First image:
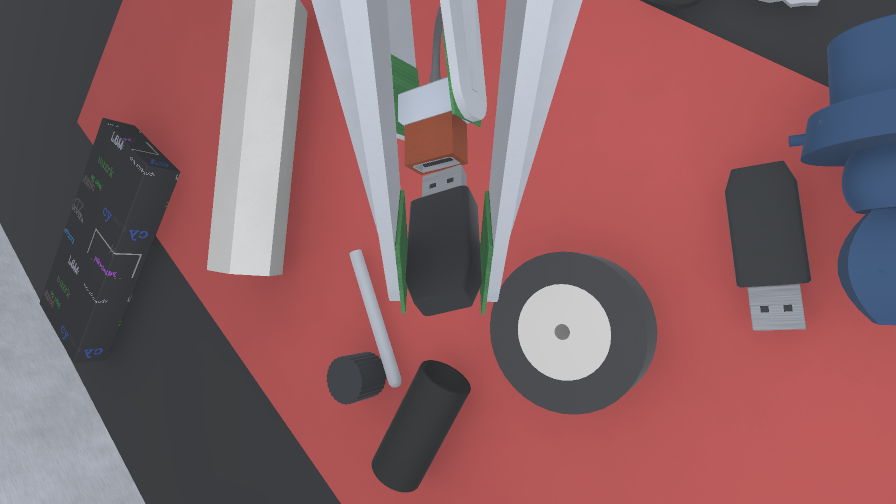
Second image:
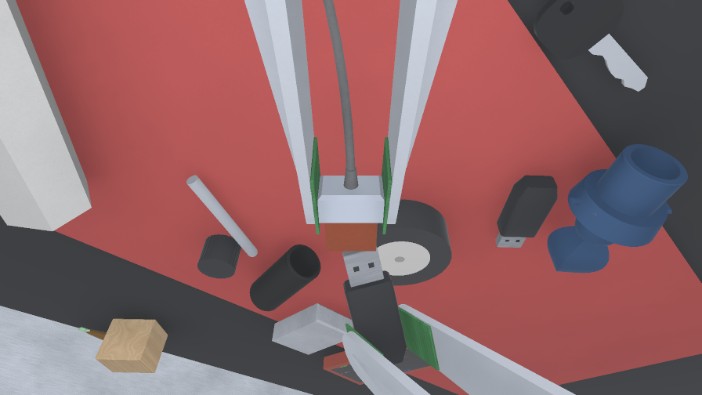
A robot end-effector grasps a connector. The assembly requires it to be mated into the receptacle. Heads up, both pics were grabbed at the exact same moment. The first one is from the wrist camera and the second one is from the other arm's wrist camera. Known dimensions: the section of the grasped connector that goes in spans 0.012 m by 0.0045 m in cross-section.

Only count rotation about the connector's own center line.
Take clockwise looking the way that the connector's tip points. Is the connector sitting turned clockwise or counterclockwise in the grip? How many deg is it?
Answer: Counterclockwise, 23°
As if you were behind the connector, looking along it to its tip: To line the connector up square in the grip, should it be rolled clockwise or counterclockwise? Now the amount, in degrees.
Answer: Clockwise, 23°
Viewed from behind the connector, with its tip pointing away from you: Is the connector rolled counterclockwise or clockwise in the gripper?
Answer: Counterclockwise
